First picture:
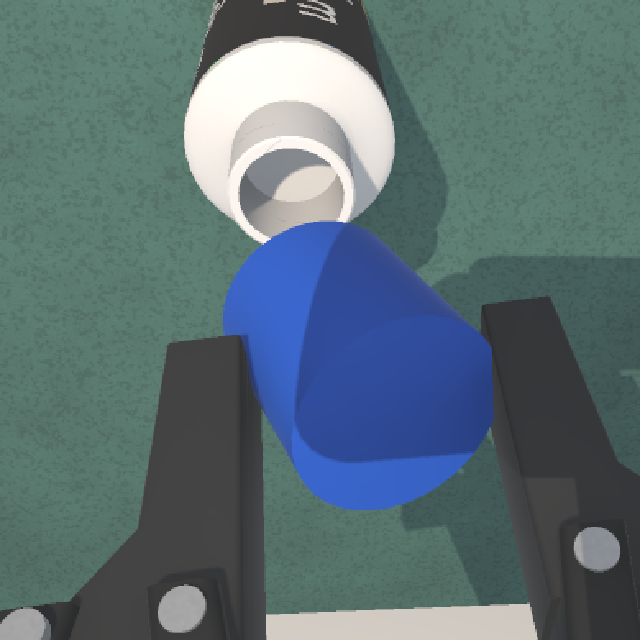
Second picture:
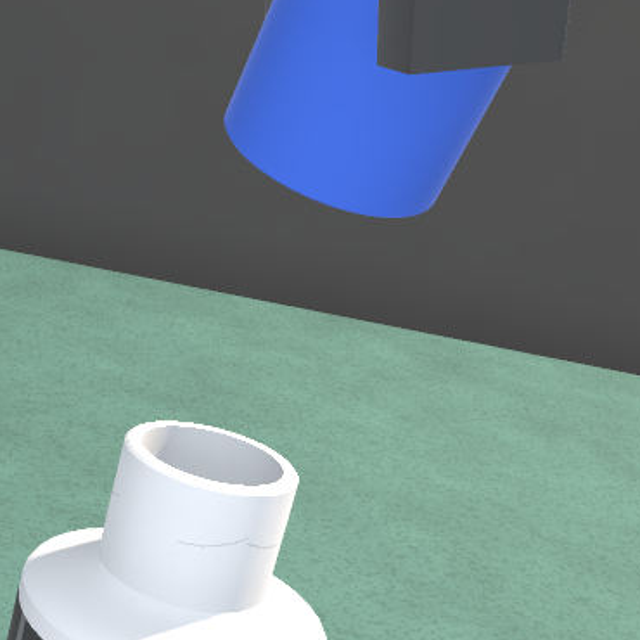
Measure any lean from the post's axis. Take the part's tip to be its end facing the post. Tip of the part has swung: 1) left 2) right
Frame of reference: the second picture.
1
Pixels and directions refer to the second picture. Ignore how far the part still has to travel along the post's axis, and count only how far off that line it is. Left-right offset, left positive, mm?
-4.6 mm
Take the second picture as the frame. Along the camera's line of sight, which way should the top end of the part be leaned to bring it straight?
Away from the camera
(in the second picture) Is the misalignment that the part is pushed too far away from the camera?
No
